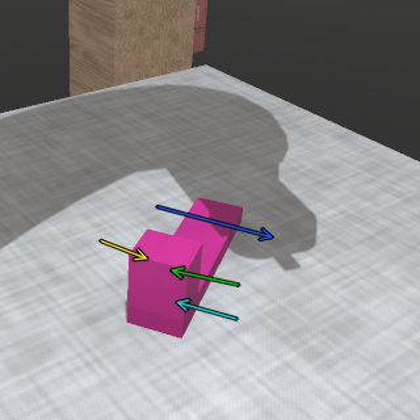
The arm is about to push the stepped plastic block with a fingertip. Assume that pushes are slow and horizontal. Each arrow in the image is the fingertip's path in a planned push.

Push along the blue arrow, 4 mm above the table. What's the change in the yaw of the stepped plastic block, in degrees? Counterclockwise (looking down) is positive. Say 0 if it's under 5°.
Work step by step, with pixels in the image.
The push goes from (157, 206) to (271, 236).
In the image, it goes mostly right.
The center of mass is at (181, 264). Projected to the push's height, it's at (180, 278).
The push's line passes above the center of mass.
Pushing right, above the center of mass, turns it clockwise.
Answer: -39
